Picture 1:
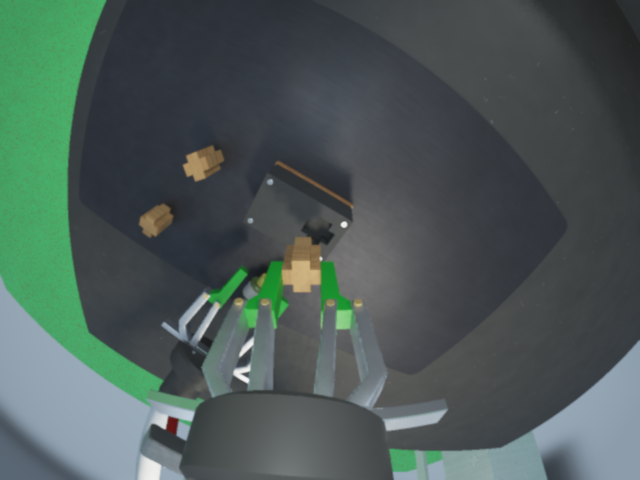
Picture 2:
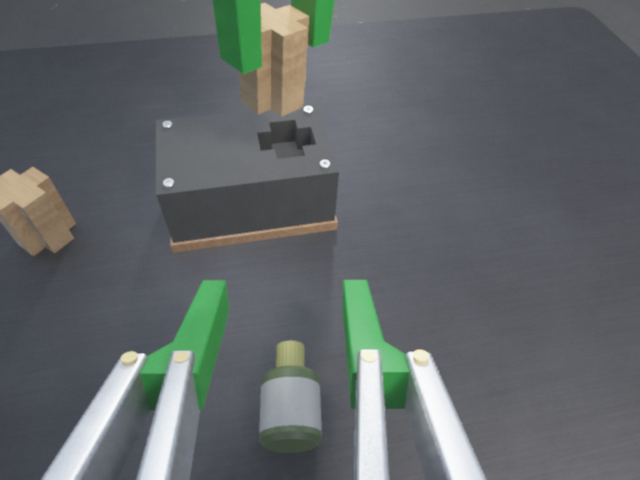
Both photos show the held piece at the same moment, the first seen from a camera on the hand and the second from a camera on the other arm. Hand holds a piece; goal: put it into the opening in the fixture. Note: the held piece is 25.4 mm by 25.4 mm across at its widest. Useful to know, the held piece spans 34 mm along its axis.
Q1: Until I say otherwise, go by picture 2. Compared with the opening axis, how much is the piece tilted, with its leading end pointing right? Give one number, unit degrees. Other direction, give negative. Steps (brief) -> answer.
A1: Leading end at (273,97)
30 mm back along its center line: (273,28)
If it were straight, that would be at (269,30)
The difference has a component of 4.1 px right
At about 2.64 px/mm, that's 4.1 / 2.64 = 1.6 mm
Its back end leans asin(1.6 / 30) = 3° that way, so its leading end points left
Answer: -3

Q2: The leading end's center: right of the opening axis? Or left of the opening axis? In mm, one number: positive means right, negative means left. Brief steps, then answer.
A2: Leading end at (273,97), opening at (286,138)
Gap along the axis ≈ 28.5 mm
Pushed straight in, it lands at (275,148)
Its miss has a component of 11.0 px left
Scale that way ≈ 2.09 px/mm
Offset = 11.0 / 2.09 = 5.3 mm
Answer: -5.3

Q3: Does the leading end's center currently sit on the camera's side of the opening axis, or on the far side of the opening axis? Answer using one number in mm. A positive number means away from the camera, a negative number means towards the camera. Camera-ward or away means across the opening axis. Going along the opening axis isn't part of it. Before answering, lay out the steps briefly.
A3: Picture 2: leading end at (273,97), opening at (286,138)
Picture 1: leading end at (303,251), opening at (317,232)
Let g be the gap along the axis, d the offset away from picture 2's camera, and s the offset to the right in picture 2
s ≈ -5.3 mm
In picture 2 it looks 17.1 mm out along the axis: 0.76 g + 0.65 d + 0.01 s = 17.1
In picture 1 it looks 16.3 mm out along the axis: 0.46 g - 0.78 d + 0.43 s = 16.3
Solving: g = 28.5 mm, d = -7.0 mm
Answer: -7.0

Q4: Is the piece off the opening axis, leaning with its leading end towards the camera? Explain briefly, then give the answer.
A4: Leading end at (273,97)
30 mm back along its center line: (273,28)
If it were straight, that would be at (269,30)
The difference has a component of 2.4 px away from the camera
At about 1.38 px/mm, that's 2.4 / 1.38 = 1.7 mm
Its back end leans asin(1.7 / 30) = 3° that way, so its leading end points towards the camera
Answer: Yes

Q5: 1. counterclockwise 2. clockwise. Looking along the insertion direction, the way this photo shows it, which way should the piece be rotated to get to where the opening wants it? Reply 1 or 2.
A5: 2

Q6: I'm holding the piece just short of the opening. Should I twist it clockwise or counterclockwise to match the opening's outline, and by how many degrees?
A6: Clockwise, 31 degrees.
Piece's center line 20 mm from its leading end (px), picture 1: (302,266)
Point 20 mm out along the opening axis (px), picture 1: (315,244)
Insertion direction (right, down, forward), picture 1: [0.07, -0.48, 0.88]
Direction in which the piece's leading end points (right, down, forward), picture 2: [-0.07, 0.66, 0.75]
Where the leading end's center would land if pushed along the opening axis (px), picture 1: (308,234)
